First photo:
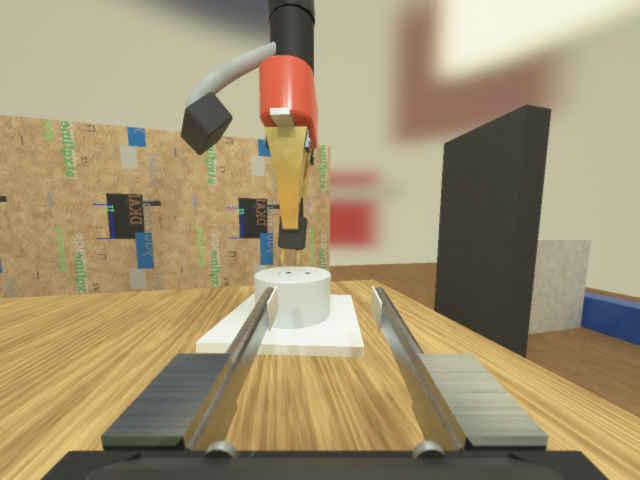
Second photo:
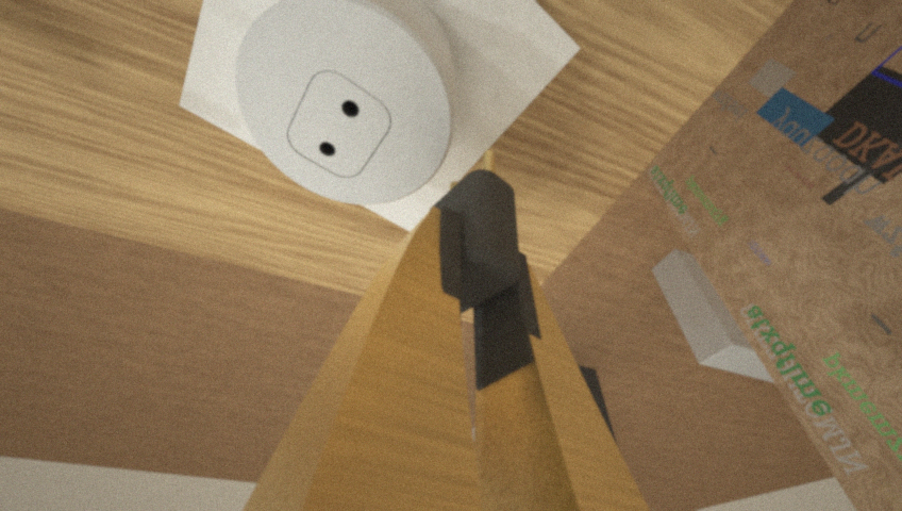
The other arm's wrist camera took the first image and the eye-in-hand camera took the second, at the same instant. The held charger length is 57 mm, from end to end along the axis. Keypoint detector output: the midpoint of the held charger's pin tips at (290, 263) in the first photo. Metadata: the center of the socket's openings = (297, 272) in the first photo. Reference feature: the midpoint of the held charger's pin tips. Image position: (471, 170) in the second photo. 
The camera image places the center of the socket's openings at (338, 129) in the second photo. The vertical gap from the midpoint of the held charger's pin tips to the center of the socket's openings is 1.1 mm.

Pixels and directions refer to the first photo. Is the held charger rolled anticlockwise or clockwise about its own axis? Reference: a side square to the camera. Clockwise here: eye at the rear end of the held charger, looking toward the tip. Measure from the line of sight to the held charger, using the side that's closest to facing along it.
clockwise

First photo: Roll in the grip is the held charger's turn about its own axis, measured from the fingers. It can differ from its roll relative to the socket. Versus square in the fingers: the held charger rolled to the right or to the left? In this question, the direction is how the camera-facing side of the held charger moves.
left

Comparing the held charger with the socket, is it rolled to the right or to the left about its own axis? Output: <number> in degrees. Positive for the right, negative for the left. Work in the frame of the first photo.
-2.9

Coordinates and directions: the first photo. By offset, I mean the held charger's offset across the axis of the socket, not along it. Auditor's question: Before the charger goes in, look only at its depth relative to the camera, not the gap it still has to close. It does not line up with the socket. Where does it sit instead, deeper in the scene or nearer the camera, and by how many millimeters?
Deeper in the scene, 49.6 mm

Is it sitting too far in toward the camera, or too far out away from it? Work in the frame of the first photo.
Too far out away from it

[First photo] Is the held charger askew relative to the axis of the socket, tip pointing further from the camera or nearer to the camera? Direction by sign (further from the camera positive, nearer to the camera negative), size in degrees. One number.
+0.9

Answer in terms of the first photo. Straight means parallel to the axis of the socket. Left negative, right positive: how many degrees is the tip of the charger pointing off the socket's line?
-4.9°

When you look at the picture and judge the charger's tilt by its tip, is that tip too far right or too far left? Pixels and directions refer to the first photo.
The tip is too far left.

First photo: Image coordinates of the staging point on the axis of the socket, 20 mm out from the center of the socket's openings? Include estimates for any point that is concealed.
(297, 252)

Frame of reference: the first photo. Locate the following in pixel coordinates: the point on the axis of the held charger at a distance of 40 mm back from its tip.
(292, 230)

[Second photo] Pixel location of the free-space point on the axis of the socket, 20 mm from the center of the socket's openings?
(324, 159)

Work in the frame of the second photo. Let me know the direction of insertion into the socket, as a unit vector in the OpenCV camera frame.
[0.01, -0.71, 0.71]

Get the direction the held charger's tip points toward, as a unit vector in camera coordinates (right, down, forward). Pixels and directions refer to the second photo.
[0.06, -0.75, 0.65]

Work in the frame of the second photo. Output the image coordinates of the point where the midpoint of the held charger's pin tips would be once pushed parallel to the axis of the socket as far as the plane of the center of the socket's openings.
(471, 168)

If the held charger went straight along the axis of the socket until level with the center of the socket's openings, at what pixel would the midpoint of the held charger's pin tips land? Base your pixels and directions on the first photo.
(290, 264)
